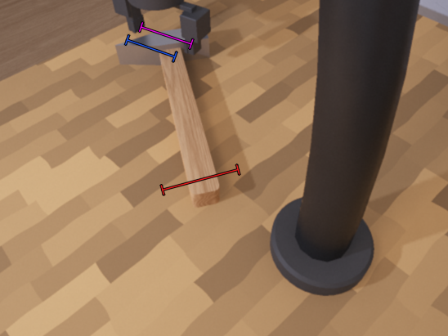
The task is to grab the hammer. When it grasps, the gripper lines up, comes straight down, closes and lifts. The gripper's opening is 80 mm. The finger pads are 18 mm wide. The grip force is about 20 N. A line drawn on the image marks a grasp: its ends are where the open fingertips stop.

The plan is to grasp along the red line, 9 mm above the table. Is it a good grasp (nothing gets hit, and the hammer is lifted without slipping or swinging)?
No.
